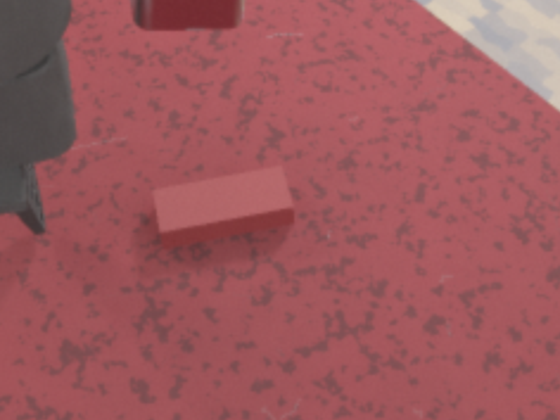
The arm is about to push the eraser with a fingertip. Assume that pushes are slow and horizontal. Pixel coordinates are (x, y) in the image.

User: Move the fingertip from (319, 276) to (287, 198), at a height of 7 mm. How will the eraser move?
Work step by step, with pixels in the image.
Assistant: In the image, it goes mostly up.
The center of mass is at (223, 206).
The push's line passes right of the center of mass.
Pushing up, right of the center of mass, turns it counterclockwise.
Answer: It slides, and turns counterclockwise by about 20° (seen from above).
